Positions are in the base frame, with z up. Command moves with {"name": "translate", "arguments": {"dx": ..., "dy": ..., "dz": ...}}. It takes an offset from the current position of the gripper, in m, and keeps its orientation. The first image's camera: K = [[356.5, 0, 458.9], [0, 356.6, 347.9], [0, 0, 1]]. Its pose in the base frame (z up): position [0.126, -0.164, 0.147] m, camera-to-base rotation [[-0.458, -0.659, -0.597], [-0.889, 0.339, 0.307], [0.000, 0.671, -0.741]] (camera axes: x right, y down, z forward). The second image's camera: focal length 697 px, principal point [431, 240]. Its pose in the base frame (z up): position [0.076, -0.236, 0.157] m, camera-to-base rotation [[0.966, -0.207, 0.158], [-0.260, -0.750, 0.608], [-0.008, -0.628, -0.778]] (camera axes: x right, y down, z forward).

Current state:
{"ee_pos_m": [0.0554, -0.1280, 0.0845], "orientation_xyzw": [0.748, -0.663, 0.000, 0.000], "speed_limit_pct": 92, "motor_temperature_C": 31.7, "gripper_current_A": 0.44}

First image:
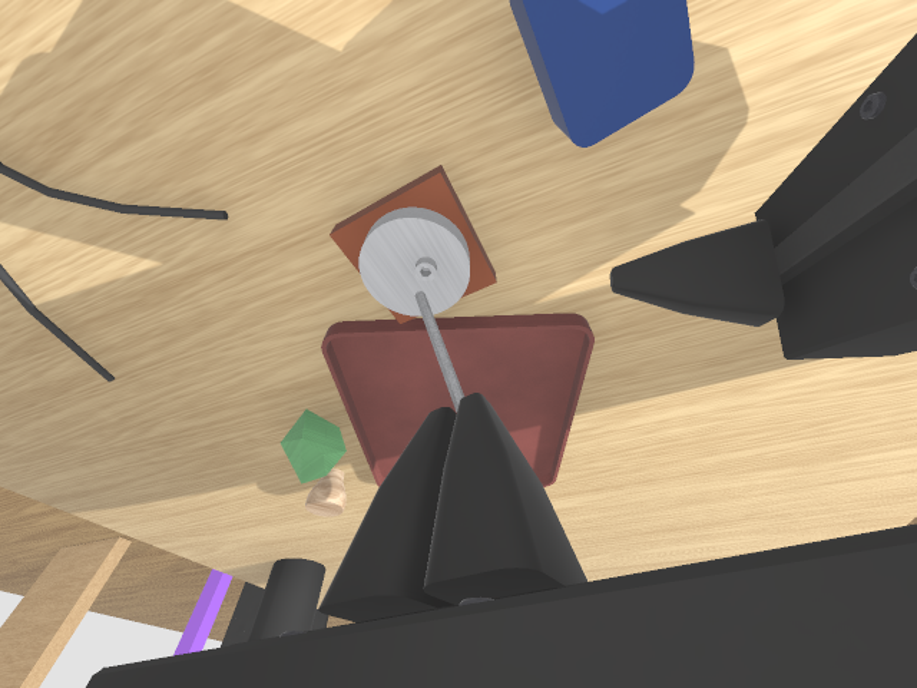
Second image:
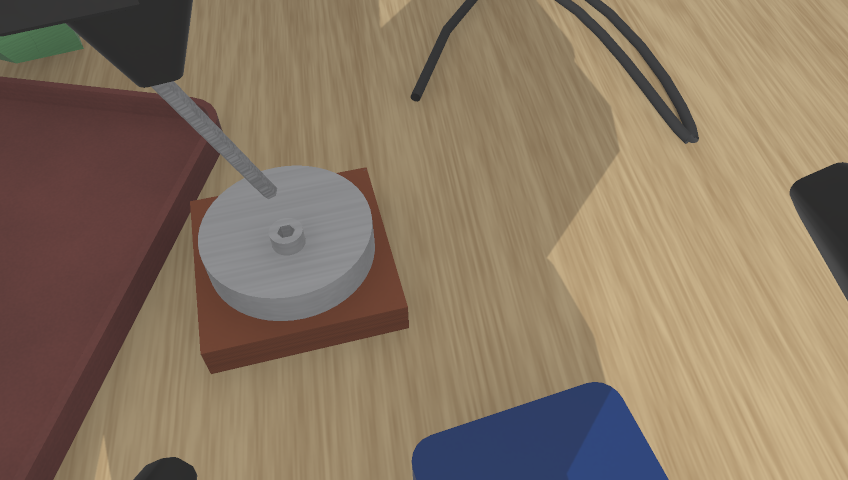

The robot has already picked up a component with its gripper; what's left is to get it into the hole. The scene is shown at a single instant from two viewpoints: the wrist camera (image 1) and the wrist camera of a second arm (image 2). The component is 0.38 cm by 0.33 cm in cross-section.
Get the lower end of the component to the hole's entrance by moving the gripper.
{"name": "translate", "arguments": {"dx": 0.0013, "dy": -0.0022, "dz": -0.0119}}
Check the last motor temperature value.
31.7 C
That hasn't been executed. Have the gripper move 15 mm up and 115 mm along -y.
{"name": "translate", "arguments": {"dx": 0.0000, "dy": -0.1150, "dz": 0.0150}}
